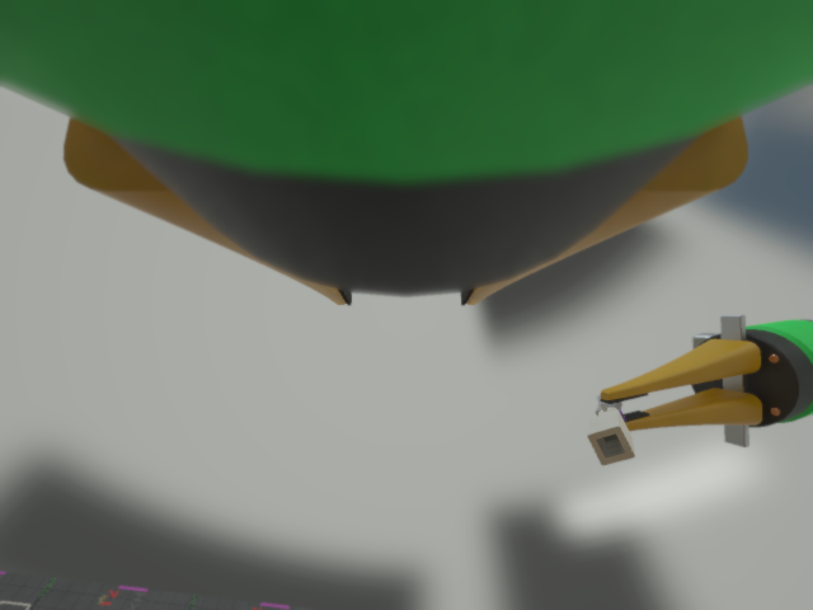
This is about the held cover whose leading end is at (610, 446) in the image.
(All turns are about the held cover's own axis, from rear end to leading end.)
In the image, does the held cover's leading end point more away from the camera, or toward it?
Toward

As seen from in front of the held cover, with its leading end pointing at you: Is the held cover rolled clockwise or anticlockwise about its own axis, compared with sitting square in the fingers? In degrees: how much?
Anticlockwise, 23°
